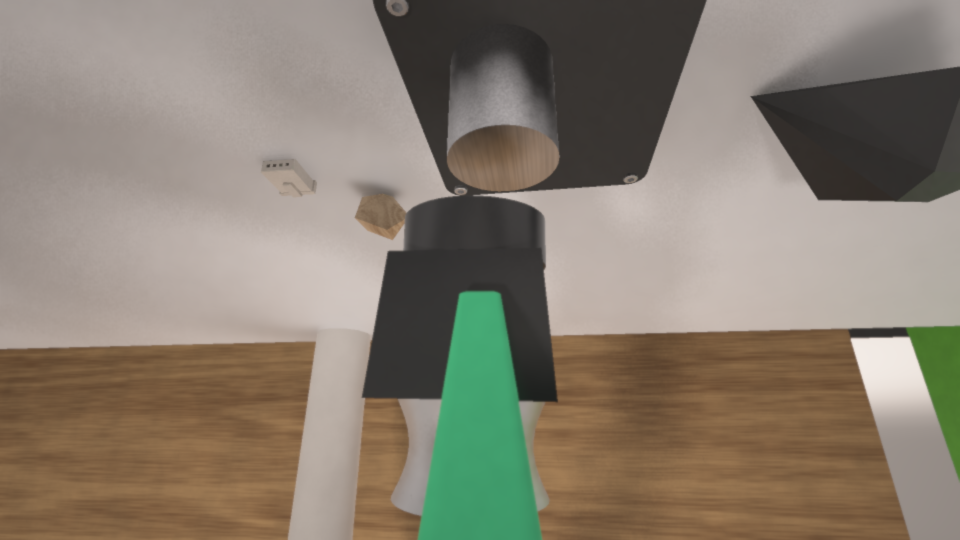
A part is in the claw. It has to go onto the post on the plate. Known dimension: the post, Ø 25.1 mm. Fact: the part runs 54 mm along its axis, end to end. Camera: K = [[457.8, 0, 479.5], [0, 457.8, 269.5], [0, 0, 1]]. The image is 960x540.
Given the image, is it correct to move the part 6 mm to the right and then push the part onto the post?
Not yet. Tilt the part's back end 9.0 deg toward the viewer, pivoting on its leading end. Then make that move, and guide it straight on.

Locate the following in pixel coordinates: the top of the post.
(502, 161)

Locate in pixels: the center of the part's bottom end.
(475, 221)

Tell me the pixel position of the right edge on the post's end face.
(558, 161)

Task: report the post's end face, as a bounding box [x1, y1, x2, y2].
[447, 124, 558, 191]

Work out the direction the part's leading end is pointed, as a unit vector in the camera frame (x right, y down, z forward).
[0.01, -0.98, 0.22]

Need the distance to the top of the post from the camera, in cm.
10.6 cm

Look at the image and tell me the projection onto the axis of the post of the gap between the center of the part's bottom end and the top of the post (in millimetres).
15 mm

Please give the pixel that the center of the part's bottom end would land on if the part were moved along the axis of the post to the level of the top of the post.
(475, 161)

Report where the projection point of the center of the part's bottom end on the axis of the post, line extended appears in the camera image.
(503, 221)

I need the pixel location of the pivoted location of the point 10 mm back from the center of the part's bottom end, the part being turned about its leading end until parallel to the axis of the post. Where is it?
(474, 264)
